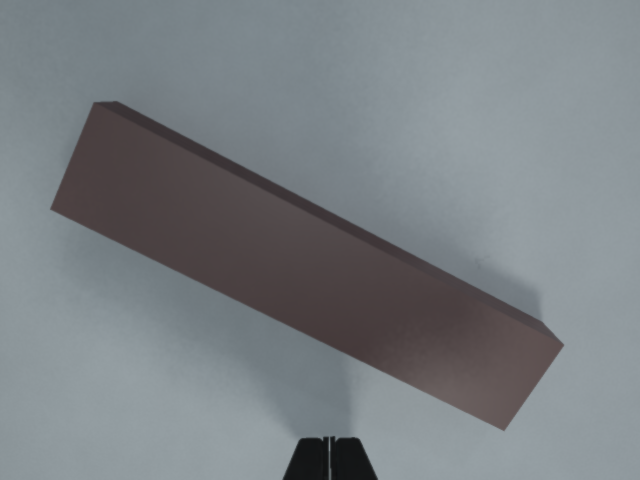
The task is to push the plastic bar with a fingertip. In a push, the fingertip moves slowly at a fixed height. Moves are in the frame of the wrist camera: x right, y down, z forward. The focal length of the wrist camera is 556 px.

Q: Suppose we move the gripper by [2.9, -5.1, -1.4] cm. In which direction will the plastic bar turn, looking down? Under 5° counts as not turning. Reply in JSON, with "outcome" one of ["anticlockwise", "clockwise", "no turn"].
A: {"outcome": "anticlockwise"}
